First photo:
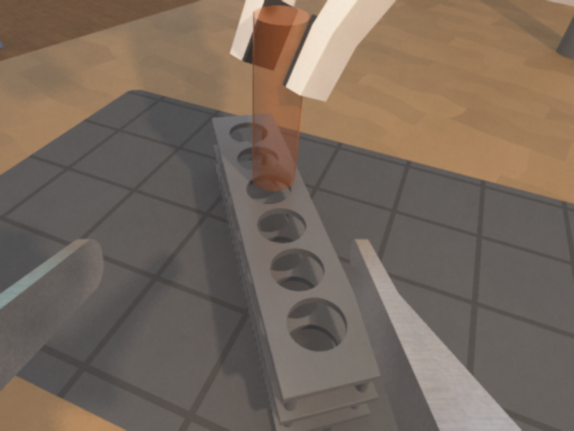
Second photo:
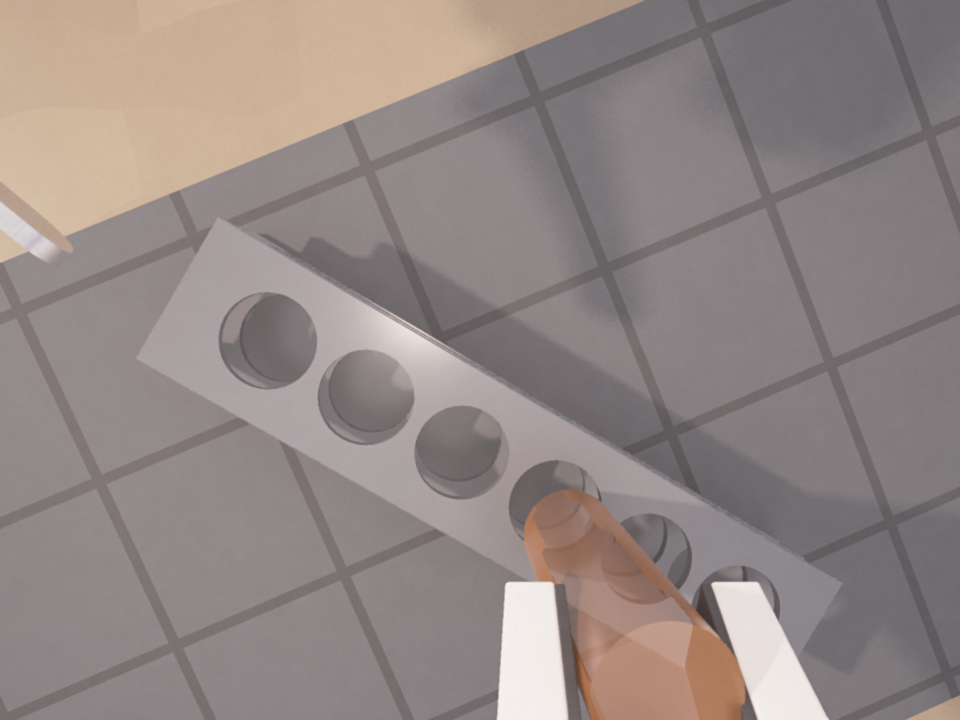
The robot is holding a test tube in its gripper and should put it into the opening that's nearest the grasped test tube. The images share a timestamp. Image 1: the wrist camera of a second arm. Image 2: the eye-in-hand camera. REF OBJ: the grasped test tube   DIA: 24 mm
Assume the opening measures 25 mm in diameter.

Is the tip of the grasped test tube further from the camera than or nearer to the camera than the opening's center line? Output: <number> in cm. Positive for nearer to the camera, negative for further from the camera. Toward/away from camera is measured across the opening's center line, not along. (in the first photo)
-0.7
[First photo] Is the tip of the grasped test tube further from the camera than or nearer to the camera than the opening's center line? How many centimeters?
0.7 cm further
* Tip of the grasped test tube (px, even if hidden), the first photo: [273, 178]
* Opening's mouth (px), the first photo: [268, 188]
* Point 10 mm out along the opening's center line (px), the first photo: [269, 174]
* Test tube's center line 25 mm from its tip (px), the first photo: [275, 141]
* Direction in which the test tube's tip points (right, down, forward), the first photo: [-0.06, 0.72, 0.69]
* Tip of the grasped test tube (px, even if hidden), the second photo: [568, 533]
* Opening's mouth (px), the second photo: [555, 506]
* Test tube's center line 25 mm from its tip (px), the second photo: [586, 564]
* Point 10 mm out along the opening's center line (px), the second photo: [561, 516]
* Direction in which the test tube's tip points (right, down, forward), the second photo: [-0.06, -0.06, 1.00]
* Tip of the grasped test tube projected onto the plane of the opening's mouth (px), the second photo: [567, 531]
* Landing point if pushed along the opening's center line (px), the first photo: [273, 180]
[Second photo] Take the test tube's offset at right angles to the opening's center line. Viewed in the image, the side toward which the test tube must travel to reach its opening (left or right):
Left
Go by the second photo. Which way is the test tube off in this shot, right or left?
It's off to the right.
